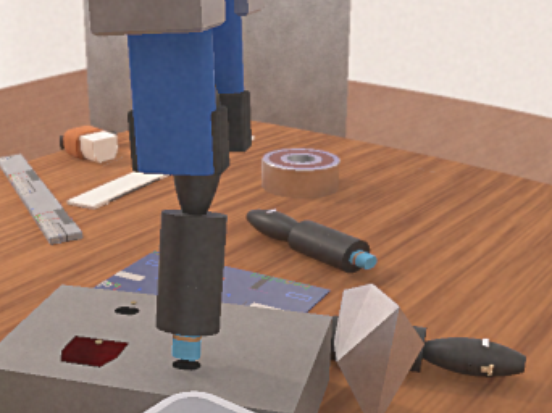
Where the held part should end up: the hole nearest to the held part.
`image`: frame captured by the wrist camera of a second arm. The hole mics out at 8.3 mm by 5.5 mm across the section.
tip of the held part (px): (186, 356)
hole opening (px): (186, 364)
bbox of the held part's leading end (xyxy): [172, 353, 199, 360]
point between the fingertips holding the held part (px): (194, 158)
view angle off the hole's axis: 59°
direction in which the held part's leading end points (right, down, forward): [-0.08, 0.94, 0.32]
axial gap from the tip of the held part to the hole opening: 2.7 mm
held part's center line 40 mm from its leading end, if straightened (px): (179, 221)
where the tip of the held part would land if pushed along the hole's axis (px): (186, 365)

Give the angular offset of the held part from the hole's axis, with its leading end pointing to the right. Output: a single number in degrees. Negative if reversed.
-6

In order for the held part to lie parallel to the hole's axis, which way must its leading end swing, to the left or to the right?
right

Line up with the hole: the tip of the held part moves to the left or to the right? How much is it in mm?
0.0 mm

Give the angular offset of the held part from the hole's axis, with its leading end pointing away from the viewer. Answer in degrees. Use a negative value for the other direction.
-12

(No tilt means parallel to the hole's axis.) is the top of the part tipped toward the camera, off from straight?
no
